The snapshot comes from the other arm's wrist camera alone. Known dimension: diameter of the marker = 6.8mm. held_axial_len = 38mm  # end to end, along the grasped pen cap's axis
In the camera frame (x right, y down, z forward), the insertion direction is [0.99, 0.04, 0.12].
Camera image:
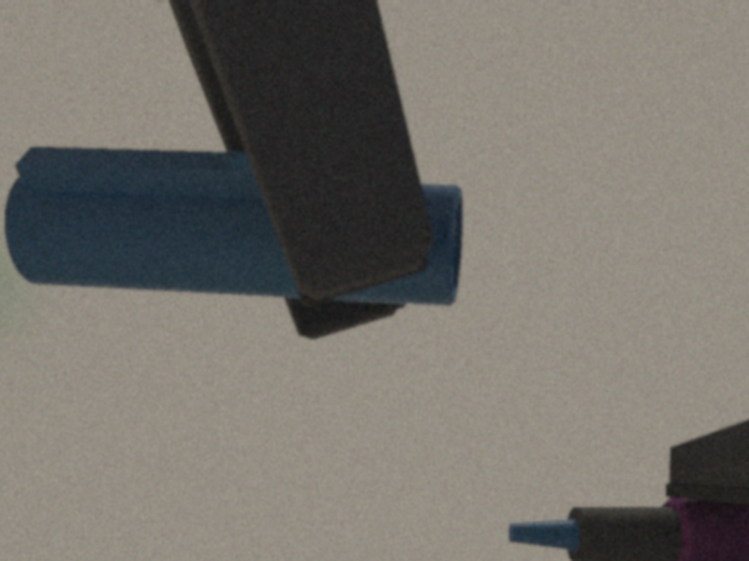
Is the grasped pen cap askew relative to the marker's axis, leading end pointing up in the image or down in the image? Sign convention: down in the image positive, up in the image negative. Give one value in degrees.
1
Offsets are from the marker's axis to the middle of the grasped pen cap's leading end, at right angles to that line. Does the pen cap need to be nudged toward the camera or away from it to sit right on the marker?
Away from it
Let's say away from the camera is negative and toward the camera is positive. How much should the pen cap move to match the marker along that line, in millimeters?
-18 mm
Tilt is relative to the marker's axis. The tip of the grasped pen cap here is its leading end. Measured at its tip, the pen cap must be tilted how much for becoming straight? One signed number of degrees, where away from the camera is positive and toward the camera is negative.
+15°
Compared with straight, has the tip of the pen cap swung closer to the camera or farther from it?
closer
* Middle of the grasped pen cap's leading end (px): [457, 246]
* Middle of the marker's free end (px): [510, 532]
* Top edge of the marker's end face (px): [511, 523]
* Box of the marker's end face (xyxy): [508, 523, 513, 542]
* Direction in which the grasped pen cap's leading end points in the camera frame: [0.99, 0.08, -0.15]
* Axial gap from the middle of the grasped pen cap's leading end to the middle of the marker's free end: 11 mm
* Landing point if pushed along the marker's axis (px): [582, 255]
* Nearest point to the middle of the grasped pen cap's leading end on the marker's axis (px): [410, 529]
